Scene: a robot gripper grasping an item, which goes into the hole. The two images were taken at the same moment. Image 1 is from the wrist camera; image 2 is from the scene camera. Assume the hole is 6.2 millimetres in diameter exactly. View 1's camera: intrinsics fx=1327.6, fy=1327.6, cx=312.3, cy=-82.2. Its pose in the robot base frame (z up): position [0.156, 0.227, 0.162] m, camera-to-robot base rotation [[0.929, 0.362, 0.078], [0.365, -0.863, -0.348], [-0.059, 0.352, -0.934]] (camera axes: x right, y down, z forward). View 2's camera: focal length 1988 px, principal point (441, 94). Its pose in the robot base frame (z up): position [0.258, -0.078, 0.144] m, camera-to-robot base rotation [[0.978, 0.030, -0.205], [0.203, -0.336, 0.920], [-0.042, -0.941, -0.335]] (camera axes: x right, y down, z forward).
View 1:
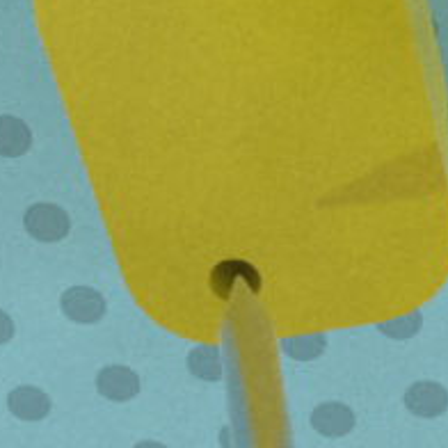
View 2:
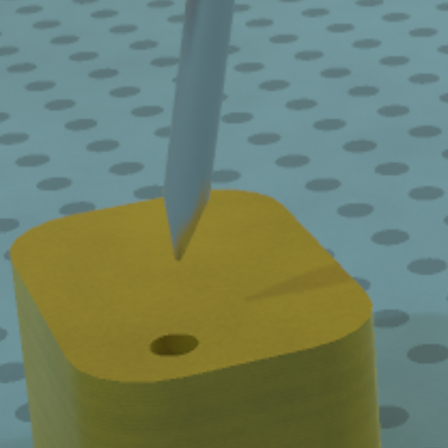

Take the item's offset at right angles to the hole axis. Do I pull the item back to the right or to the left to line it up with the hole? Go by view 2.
left
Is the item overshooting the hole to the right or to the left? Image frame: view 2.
right
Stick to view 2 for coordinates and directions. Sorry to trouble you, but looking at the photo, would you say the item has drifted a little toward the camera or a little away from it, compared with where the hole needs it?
away
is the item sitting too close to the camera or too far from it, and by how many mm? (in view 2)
too far from the camera, 6.6 mm
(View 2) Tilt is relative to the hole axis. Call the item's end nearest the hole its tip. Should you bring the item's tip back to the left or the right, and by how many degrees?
The right, 11°
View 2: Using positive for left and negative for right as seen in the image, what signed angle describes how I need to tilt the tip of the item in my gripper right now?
-11°
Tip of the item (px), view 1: (239, 278)
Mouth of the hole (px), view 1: (235, 281)
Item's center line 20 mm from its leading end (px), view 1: (257, 408)
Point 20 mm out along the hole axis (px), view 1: (213, 399)
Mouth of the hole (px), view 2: (174, 345)
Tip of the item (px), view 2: (178, 259)
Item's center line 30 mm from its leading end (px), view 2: (206, 34)
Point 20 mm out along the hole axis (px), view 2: (159, 196)
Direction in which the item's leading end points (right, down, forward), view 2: [-0.16, 0.94, 0.31]
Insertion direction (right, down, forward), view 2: [0.04, 0.94, 0.34]
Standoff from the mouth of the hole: 8.6 mm
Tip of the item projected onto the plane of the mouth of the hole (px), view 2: (183, 320)
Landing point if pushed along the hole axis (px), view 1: (247, 233)
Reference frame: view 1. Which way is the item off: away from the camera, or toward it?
toward
